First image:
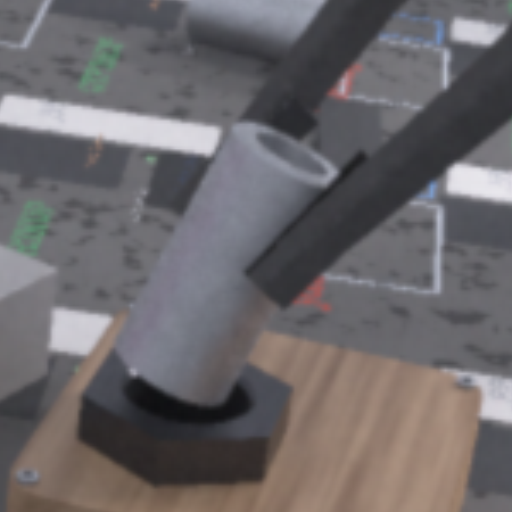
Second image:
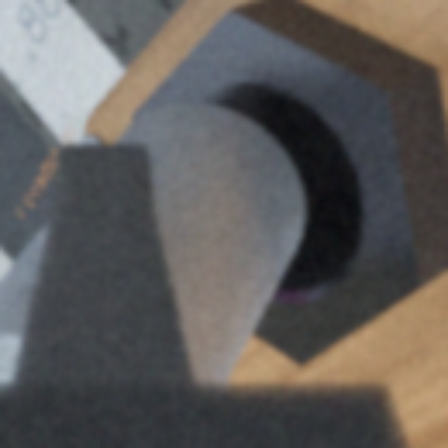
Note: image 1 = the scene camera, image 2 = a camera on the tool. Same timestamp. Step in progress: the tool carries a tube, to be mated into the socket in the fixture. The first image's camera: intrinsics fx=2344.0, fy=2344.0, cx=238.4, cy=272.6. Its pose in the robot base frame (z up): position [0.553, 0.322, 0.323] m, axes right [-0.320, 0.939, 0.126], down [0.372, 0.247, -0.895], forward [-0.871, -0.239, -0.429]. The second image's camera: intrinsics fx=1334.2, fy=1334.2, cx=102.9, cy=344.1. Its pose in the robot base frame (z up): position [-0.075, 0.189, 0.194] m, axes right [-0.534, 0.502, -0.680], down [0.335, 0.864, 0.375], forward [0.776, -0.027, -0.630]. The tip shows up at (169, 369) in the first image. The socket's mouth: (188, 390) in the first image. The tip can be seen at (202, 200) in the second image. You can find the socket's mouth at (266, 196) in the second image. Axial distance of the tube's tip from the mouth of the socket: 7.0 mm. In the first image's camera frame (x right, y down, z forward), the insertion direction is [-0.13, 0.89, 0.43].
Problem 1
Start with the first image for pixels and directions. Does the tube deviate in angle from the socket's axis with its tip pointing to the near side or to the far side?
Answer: near side
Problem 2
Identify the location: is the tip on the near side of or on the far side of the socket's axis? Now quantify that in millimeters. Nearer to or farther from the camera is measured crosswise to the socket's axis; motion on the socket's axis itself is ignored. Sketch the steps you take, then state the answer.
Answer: The first image: tip at (169, 369), socket at (188, 390)
The second image: tip at (202, 200), socket at (266, 196)
Let g be the gap along the axis, d the offset away from the first image's camera, and s the offset to the right in the first image
s ≈ -5.4 mm
In the first image it looks 4.5 mm out along the axis: 0.88 g + 0.48 d = 4.5
In the second image it looks 8.6 mm out along the axis: 0.67 g - 0.69 d - 0.28 s = 8.6
Solving: g = 7.0 mm, d = -3.5 mm
=> 3.5 mm to the near side
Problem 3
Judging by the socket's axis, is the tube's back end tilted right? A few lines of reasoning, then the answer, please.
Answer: Tip at (169, 369)
50 mm back along its center line: (266, 198)
If it were straight, that would be at (193, 184)
The difference has a component of 74.2 px right
At about 4.18 px/mm, that's 74.2 / 4.18 = 17.8 mm
Its back end leans asin(17.8 / 50) = 21° that way, so its tip points left
=> yes
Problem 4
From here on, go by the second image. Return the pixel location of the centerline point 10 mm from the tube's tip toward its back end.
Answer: (181, 232)
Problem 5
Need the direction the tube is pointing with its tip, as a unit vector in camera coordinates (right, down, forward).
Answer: [0.36, -0.54, 0.76]
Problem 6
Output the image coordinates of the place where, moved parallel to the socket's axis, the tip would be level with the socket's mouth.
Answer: (232, 185)
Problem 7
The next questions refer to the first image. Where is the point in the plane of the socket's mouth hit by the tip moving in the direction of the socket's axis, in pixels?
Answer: (166, 394)
